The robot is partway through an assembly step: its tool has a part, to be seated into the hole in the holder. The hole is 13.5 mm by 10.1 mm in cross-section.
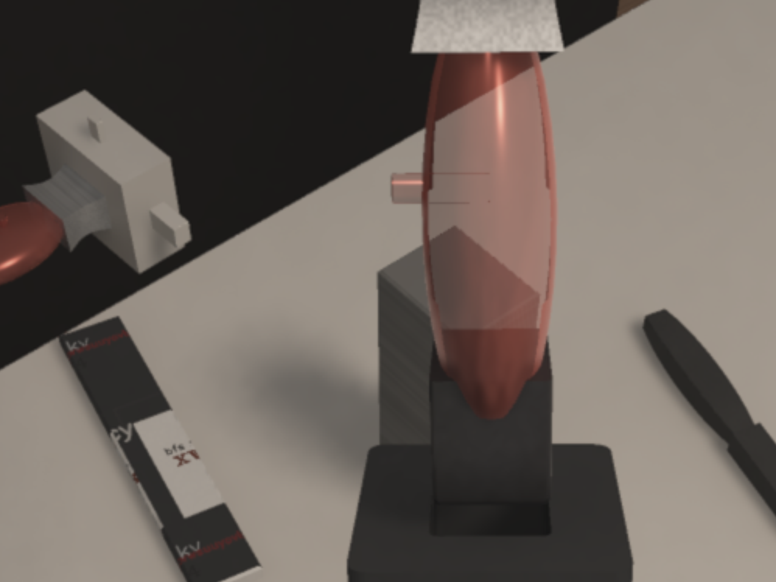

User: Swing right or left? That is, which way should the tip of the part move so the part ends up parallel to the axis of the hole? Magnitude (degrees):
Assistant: 0°

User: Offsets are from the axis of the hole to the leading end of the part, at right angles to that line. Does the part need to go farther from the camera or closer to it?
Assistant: Farther from the camera, by 1.8 mm.

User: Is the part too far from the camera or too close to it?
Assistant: Too close to the camera, by 1.8 mm.

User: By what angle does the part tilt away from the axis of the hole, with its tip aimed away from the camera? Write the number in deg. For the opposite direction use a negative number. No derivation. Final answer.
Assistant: 0

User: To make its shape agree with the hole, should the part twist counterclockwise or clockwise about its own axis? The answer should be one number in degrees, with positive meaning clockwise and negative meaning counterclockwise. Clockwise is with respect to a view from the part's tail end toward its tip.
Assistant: 0
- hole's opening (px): (490, 501)
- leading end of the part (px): (491, 474)
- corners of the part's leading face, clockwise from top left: (440, 446), (543, 445), (548, 504), (435, 505)
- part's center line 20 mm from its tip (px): (489, 238)
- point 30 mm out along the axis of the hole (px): (489, 146)
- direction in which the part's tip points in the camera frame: [0.00, 0.89, 0.45]
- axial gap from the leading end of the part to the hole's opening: 3.4 mm
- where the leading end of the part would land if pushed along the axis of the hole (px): (491, 510)
